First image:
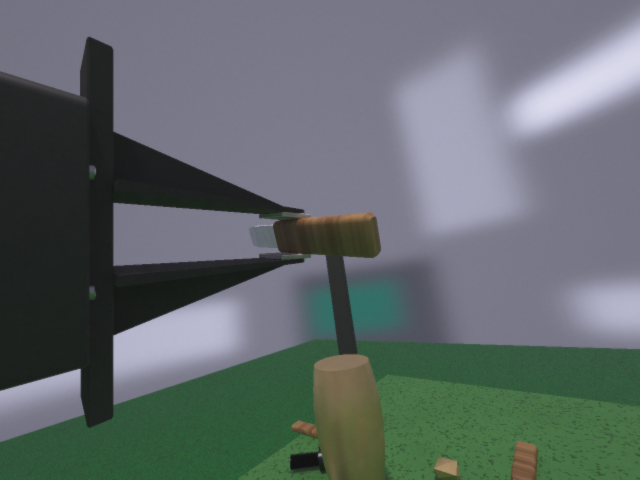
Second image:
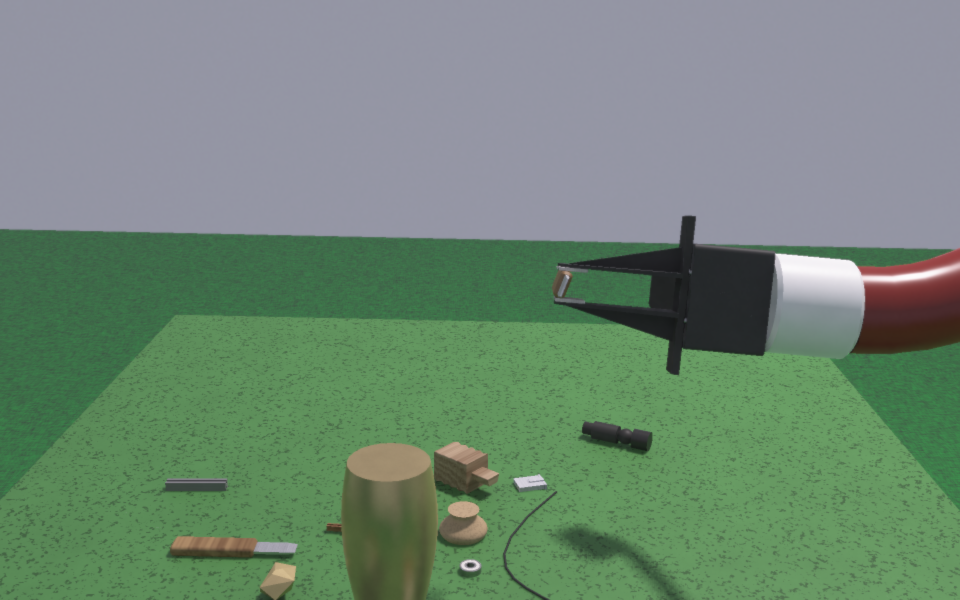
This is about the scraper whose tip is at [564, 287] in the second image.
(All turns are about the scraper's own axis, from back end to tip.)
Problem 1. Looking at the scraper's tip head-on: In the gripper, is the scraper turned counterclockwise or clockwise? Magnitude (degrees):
16.3 degrees clockwise
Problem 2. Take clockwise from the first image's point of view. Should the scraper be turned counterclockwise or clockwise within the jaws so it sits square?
clockwise
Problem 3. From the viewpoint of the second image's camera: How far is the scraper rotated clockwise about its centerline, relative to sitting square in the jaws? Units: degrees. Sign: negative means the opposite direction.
16.3
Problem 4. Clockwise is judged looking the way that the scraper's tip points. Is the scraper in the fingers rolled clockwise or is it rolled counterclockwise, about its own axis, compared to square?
counterclockwise
